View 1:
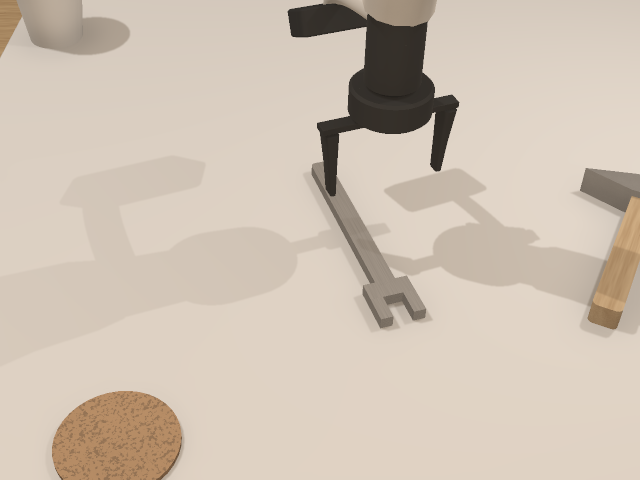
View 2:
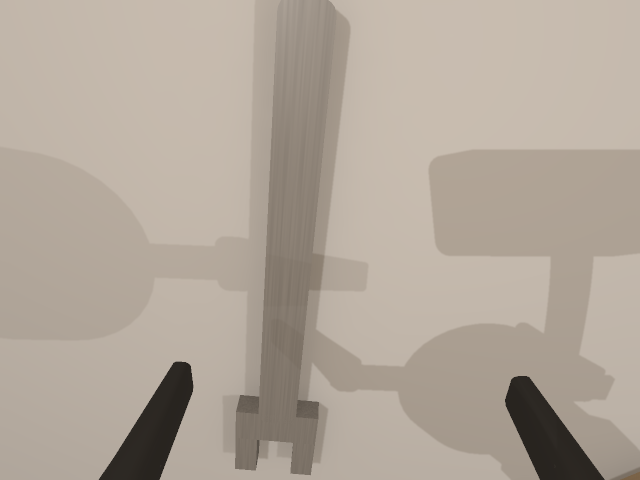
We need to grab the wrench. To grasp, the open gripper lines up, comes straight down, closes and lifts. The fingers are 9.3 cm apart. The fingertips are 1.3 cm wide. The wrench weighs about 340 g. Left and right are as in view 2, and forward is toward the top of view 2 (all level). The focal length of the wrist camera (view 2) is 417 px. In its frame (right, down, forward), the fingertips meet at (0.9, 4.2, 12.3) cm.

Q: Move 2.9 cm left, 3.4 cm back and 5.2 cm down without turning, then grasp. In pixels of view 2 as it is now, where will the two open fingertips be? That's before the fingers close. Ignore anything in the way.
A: (172, 348) and (381, 357)

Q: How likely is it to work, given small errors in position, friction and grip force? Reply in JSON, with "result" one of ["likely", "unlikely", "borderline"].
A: {"result": "likely"}

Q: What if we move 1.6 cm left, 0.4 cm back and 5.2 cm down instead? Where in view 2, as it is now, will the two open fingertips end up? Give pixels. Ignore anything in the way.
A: (193, 292) and (418, 301)

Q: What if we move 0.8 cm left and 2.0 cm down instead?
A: (186, 332) and (461, 344)

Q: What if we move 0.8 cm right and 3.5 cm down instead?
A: (242, 307) and (494, 318)
